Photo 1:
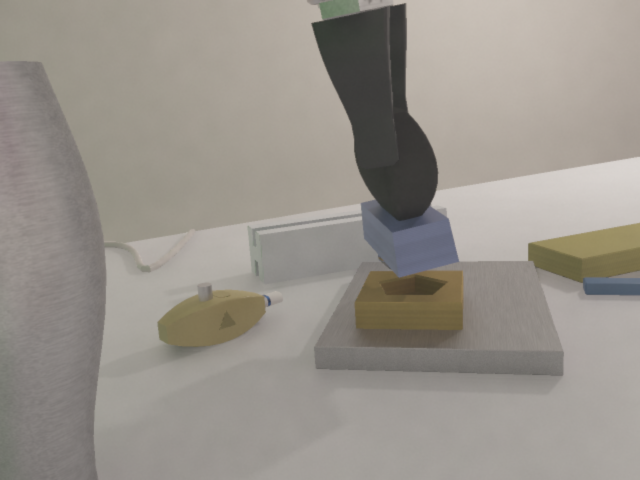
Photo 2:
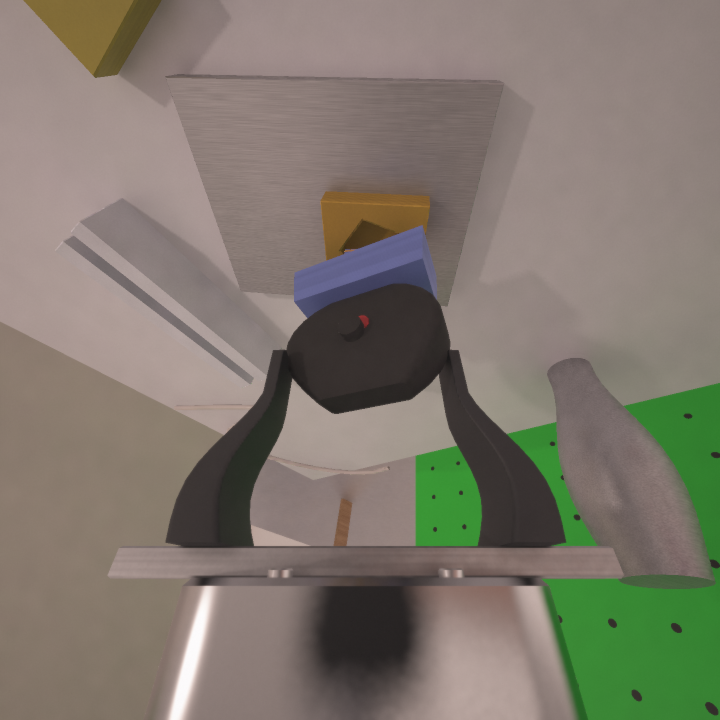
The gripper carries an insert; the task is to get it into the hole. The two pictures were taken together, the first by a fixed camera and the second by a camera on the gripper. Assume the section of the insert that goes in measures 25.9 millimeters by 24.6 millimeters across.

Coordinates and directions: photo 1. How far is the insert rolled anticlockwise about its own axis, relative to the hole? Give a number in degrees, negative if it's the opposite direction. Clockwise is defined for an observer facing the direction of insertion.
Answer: 22
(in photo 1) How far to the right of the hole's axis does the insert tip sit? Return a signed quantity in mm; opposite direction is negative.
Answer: -0.3
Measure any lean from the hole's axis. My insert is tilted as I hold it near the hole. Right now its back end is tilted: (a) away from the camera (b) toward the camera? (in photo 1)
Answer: b
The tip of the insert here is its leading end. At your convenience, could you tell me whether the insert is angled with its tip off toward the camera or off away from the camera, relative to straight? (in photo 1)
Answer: Away
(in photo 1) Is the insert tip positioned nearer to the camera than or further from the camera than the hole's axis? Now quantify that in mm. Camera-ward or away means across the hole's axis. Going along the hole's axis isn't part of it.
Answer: 2.6 mm further
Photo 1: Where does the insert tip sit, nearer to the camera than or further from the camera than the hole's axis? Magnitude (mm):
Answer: 2.6 mm further
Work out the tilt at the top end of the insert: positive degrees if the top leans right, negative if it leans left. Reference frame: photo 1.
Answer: -7°
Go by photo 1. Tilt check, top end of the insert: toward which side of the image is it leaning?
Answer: Left
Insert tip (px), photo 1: (410, 265)
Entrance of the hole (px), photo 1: (411, 285)
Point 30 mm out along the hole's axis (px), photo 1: (409, 220)
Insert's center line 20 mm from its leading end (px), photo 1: (403, 224)
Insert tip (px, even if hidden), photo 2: (365, 263)
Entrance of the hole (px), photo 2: (373, 253)
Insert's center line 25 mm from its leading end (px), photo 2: (365, 300)
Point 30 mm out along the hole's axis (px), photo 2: (366, 289)
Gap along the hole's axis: 8.3 mm
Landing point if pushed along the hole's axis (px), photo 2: (367, 254)
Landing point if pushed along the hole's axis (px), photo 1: (411, 283)
